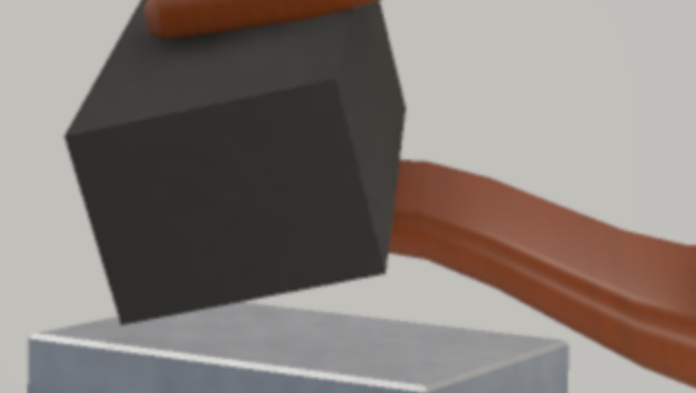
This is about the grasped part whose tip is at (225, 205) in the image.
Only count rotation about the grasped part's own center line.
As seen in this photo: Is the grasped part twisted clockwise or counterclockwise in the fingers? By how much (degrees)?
counterclockwise, 4 degrees
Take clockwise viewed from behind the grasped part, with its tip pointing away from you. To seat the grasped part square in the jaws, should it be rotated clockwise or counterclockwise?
counterclockwise
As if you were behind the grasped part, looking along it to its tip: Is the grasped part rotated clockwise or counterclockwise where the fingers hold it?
clockwise
